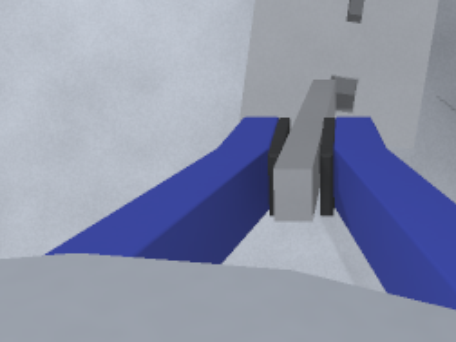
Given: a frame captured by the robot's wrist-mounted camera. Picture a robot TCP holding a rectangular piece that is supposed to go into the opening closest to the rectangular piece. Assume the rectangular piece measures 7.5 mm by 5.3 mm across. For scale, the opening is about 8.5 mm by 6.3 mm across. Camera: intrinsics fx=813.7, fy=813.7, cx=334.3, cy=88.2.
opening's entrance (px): (342, 95)
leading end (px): (324, 95)
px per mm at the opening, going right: 4.0
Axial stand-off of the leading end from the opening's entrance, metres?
Unclear when looking along the axis: probably 0.000 to 0.018 m. A look from the side would help.
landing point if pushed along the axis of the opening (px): (327, 87)
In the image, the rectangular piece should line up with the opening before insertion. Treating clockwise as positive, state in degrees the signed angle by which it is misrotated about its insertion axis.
-9°
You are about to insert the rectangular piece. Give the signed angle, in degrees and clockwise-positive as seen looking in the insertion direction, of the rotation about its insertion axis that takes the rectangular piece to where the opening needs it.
+9°
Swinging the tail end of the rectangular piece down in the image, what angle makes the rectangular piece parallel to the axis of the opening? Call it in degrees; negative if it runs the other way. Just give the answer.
0
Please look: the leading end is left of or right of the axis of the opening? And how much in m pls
0.004 m left
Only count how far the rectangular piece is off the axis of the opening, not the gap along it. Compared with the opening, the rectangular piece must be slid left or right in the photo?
Right
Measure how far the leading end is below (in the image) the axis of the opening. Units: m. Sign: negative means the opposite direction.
-0.002
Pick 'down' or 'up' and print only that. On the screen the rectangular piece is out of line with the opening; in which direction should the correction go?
down
